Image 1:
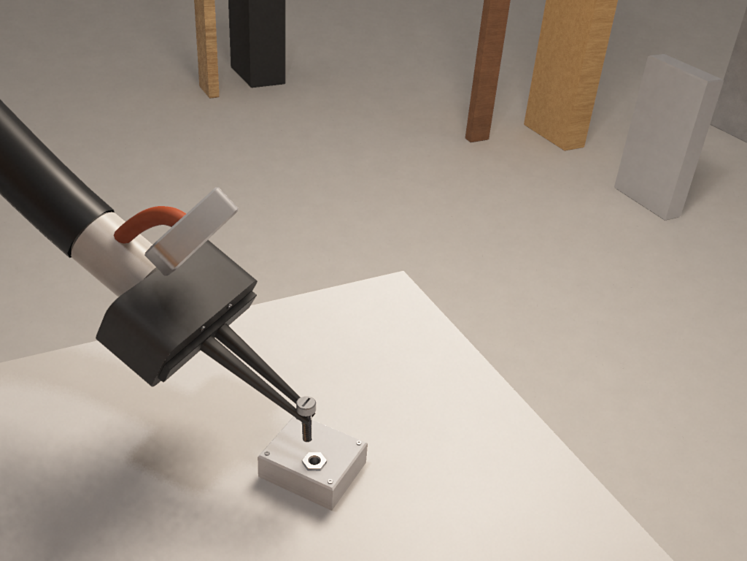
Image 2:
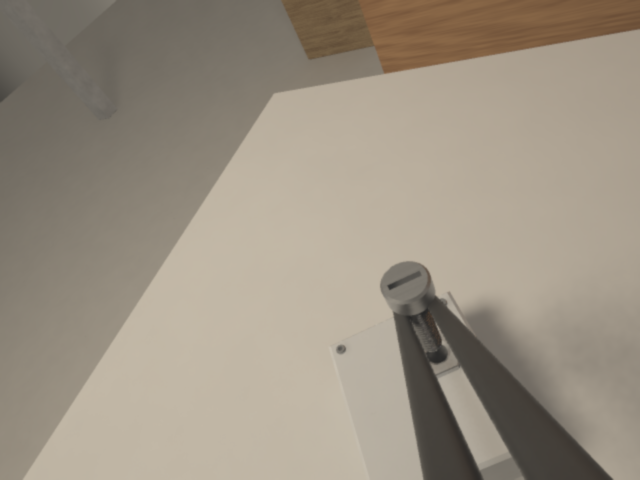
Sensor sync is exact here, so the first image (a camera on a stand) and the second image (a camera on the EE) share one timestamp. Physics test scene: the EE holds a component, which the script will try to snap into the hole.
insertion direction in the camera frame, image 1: [-0.06, 0.83, 0.56]
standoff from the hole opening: 19.8 mm
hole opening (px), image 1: (314, 460)
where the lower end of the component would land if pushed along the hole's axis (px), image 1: (307, 456)
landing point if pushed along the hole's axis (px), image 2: (443, 367)
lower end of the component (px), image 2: (431, 342)
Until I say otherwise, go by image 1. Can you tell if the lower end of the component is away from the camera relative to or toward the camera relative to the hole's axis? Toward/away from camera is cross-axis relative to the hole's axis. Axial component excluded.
away
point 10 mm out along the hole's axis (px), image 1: (314, 451)
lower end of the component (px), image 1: (307, 439)
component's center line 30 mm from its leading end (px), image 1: (306, 411)
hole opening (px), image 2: (436, 352)
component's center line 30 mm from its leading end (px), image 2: (411, 296)
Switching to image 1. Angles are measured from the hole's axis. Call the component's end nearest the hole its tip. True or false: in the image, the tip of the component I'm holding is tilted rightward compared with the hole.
True
